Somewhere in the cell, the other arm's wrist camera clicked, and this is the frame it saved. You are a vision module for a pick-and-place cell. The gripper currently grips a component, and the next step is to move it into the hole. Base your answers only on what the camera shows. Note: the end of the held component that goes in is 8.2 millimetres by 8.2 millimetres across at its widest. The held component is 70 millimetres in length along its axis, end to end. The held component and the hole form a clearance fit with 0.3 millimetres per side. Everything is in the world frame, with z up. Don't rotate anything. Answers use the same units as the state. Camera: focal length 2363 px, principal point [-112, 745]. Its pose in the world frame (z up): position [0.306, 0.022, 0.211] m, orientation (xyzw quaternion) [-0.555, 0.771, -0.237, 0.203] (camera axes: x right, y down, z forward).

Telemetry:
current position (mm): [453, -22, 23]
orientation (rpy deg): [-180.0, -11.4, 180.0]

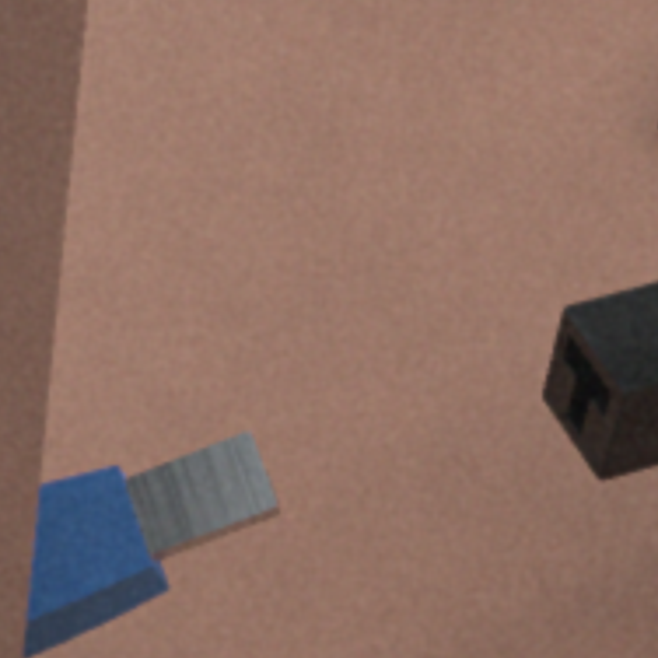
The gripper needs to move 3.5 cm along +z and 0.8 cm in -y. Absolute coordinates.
[453, -30, 58]
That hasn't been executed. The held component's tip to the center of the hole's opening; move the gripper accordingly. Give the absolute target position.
[453, -55, 23]
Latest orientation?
[-180.0, -11.4, 180.0]
